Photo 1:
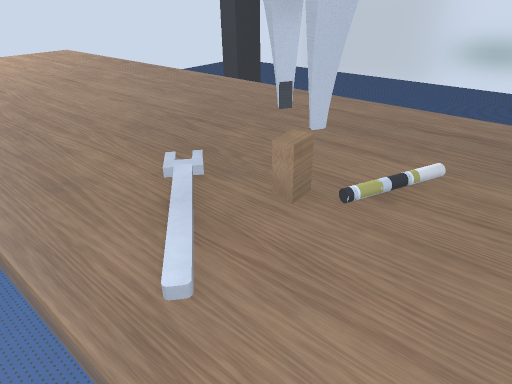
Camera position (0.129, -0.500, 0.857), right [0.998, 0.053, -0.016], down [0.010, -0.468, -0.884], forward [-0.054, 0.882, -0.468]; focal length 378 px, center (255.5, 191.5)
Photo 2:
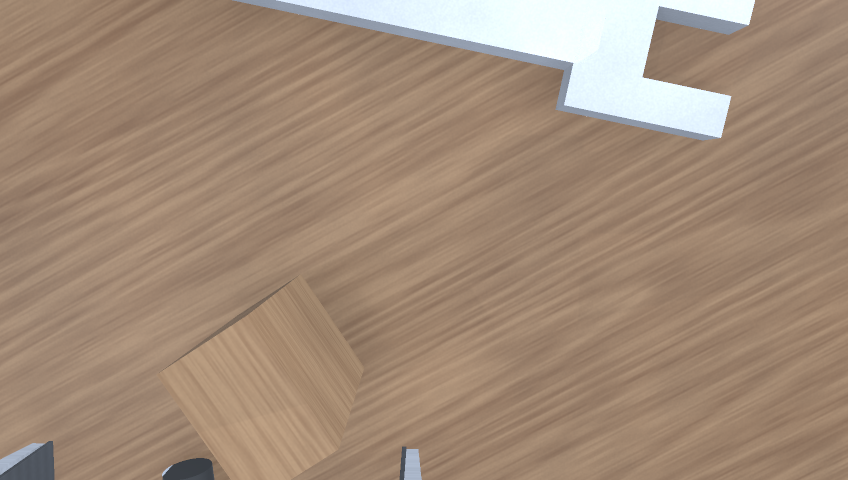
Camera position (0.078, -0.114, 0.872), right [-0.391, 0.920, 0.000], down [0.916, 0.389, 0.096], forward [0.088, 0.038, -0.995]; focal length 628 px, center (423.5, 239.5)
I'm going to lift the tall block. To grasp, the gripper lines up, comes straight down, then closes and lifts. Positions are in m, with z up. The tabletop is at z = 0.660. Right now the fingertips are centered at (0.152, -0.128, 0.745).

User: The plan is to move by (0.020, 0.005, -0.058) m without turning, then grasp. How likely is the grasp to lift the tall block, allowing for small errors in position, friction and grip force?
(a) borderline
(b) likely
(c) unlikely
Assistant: c
